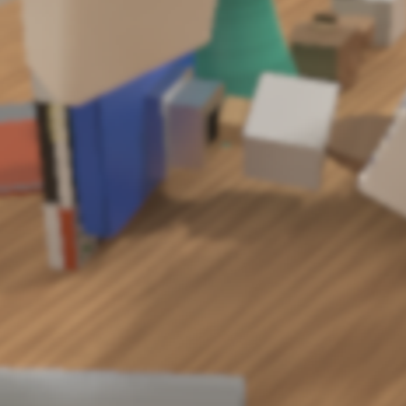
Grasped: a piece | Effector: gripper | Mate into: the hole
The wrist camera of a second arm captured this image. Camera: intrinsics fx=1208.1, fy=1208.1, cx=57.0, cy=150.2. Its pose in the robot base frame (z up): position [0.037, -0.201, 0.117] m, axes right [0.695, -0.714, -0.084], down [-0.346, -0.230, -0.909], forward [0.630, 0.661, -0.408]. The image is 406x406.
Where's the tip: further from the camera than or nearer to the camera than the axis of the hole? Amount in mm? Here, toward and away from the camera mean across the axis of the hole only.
Unclear from this view: probably between 2 mm nearer and 9 mm further. I'd look again from closer, or from another side.

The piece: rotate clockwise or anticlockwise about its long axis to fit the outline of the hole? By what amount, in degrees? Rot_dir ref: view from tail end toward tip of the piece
Hard to tell from this view: somewhere between 69° clockwise and 20° clockwise. I'd look again from closer, or from another side.

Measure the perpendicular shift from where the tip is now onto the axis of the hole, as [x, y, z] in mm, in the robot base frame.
[-3.9, -1.4, 0.3]

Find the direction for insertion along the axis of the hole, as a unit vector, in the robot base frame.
[-0.34, 0.94, 0.00]

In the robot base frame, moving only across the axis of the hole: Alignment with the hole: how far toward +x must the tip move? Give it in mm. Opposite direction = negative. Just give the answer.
-4

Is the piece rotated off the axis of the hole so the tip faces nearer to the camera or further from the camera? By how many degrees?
Nearer, 7°

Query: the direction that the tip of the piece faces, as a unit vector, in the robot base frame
[-0.40, 0.91, 0.12]

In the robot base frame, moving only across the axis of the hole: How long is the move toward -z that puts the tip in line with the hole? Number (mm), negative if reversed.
0

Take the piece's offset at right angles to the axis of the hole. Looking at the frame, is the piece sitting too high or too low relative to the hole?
Too high

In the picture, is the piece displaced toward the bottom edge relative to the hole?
No

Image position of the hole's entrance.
[213, 125]

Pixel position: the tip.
[222, 119]

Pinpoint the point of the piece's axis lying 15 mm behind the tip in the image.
[295, 132]

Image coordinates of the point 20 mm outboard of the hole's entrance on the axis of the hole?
[311, 134]

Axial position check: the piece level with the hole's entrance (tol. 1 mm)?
Yes

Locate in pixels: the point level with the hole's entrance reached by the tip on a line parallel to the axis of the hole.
[219, 119]
